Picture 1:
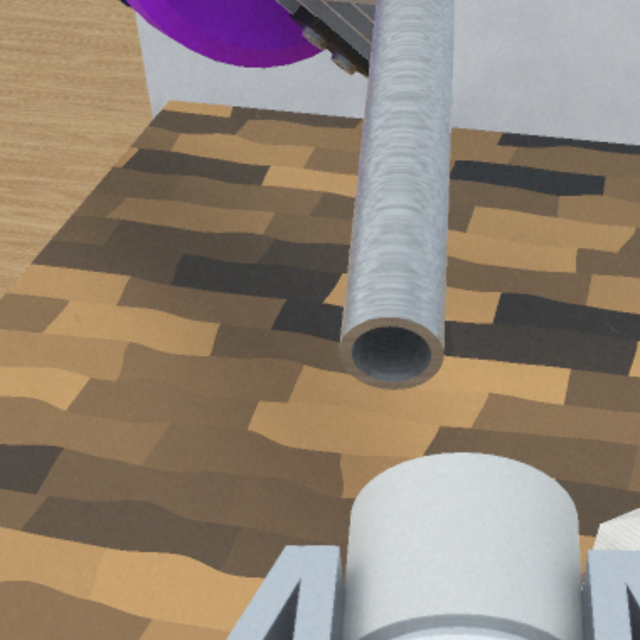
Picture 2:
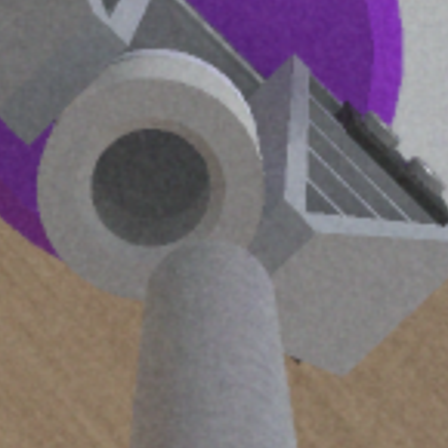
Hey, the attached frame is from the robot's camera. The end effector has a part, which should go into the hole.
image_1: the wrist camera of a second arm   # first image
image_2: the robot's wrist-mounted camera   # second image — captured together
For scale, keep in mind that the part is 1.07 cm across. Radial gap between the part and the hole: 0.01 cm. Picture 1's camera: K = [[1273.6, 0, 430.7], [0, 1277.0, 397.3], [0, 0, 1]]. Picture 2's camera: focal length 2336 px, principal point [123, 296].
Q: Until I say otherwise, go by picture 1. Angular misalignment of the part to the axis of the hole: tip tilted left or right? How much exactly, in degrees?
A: 0°
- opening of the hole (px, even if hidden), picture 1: [464, 524]
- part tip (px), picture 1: [391, 354]
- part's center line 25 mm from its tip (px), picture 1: [402, 196]
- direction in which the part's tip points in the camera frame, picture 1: [-0.03, 0.75, -0.67]
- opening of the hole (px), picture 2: [150, 190]
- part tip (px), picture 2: [209, 303]
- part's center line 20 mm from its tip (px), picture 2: [211, 364]
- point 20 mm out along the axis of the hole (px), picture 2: [145, 233]
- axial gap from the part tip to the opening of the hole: 2.13 cm
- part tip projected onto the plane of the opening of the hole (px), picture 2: [208, 250]
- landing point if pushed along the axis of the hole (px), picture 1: [379, 525]
